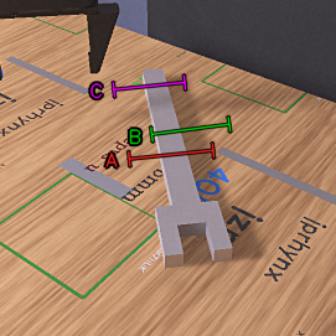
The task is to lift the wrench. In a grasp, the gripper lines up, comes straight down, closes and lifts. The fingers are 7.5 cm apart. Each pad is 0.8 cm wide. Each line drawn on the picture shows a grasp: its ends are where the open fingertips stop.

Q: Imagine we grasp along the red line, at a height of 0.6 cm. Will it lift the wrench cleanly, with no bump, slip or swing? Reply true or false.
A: true
